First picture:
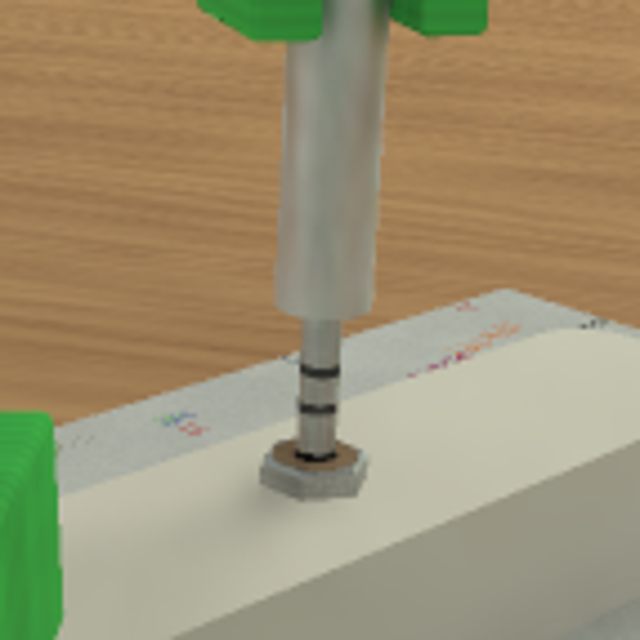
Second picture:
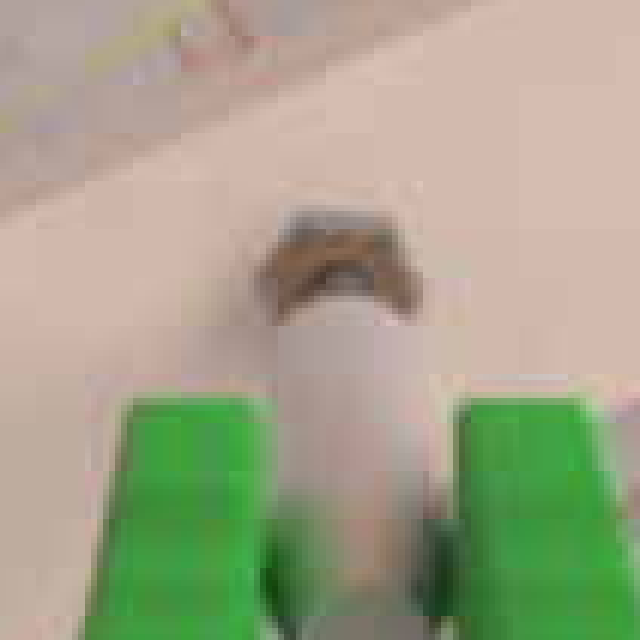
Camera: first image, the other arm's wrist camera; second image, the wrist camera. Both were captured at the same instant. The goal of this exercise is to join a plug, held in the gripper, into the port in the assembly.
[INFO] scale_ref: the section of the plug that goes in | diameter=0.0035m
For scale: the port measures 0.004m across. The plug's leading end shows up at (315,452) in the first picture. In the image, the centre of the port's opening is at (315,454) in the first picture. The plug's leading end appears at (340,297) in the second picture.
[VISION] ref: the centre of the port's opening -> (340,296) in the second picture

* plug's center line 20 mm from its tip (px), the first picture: (326,238)
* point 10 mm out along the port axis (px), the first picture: (320,349)
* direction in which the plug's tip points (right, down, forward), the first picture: [-0.06, 0.93, 0.35]
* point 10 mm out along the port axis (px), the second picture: (342,348)
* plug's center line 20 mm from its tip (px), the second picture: (347,407)
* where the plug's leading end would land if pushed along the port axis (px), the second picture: (340,296)
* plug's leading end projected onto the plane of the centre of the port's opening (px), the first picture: (315,454)

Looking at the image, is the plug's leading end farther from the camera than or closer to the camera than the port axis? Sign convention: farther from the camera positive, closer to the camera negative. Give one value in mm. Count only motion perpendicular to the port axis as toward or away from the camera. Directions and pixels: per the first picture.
0.0

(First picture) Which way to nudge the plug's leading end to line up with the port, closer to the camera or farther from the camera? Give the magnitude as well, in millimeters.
0.0 mm

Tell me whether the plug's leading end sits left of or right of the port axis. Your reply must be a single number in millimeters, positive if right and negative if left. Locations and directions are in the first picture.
0.0
